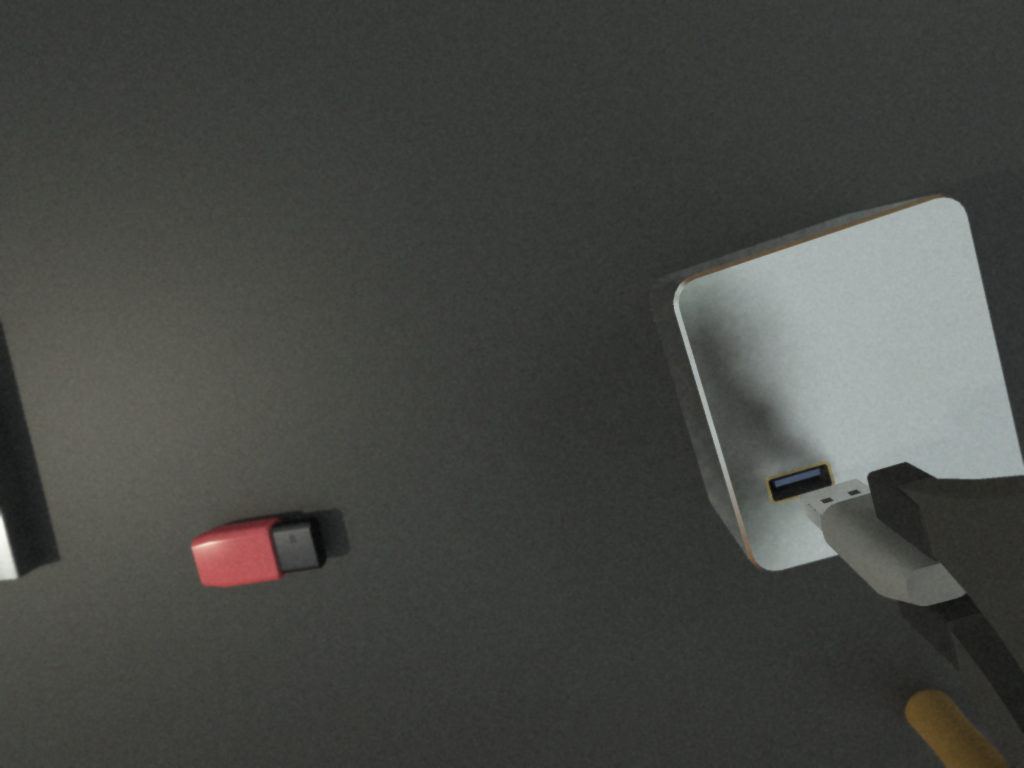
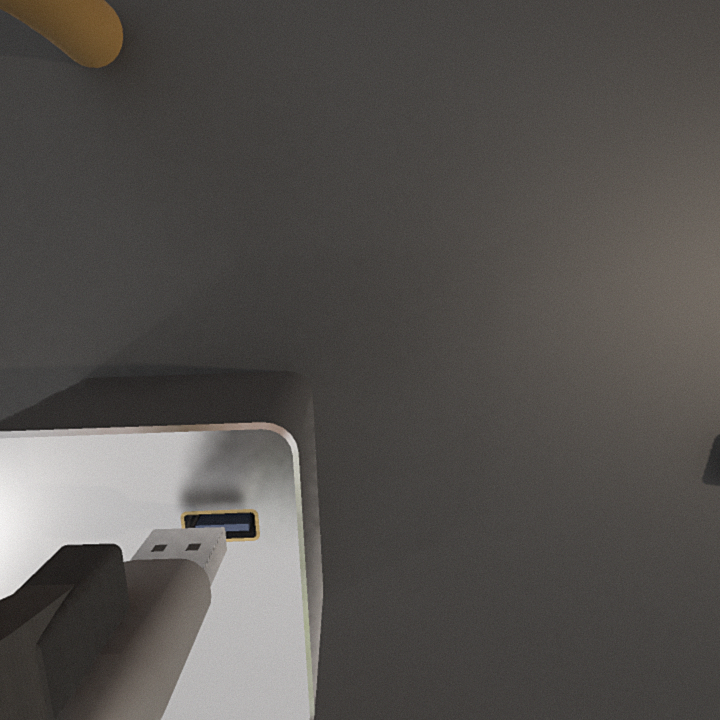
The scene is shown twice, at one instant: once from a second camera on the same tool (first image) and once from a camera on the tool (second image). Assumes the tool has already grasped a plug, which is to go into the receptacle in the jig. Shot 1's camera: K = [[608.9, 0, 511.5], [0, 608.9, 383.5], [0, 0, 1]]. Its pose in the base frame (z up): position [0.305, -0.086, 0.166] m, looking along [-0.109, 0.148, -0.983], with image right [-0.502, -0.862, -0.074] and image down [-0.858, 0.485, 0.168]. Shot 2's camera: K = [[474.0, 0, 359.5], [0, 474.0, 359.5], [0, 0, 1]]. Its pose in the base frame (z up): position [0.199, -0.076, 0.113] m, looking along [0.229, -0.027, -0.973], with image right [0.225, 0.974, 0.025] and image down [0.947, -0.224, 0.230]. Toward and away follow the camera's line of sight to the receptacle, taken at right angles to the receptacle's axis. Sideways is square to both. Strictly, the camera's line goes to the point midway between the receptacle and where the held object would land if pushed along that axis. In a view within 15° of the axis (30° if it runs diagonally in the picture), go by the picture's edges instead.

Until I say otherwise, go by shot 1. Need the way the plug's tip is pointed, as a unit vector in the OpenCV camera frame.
[0.05, -0.19, 0.98]
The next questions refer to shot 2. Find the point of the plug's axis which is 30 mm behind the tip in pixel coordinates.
(92, 703)
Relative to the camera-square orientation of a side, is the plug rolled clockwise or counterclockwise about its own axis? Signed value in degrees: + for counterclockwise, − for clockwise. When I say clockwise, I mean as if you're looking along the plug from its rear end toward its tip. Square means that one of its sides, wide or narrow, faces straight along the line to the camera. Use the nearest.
33.0
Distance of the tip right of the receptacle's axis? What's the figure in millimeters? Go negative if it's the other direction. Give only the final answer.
-3.6
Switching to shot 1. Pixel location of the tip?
(829, 496)
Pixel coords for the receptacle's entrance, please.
(800, 482)
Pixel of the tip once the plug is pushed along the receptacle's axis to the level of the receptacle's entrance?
(816, 485)
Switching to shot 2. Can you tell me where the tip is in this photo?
(190, 539)
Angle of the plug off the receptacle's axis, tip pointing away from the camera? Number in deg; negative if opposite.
1.0
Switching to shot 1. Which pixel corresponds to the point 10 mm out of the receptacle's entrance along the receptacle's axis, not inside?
(819, 499)
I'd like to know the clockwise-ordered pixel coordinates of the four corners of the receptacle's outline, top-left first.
(767, 480), (826, 463), (832, 485), (773, 502)
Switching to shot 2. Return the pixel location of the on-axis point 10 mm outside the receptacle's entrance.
(204, 561)
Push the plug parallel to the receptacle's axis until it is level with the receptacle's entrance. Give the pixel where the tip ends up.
(201, 518)
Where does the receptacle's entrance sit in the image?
(220, 526)
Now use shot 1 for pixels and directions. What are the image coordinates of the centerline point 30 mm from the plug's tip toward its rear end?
(918, 566)
